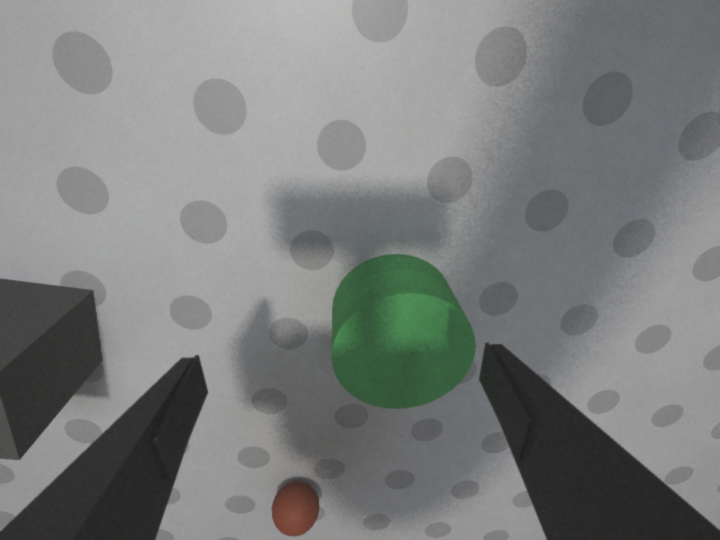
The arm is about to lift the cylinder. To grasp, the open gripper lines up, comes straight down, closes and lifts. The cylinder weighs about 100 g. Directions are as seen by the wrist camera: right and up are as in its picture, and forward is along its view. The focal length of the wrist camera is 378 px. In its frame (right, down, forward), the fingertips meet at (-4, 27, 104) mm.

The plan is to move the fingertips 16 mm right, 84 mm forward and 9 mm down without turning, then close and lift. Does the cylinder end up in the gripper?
Yes.

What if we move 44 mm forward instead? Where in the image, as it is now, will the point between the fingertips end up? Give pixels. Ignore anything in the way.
(349, 338)

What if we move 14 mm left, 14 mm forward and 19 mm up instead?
(303, 293)
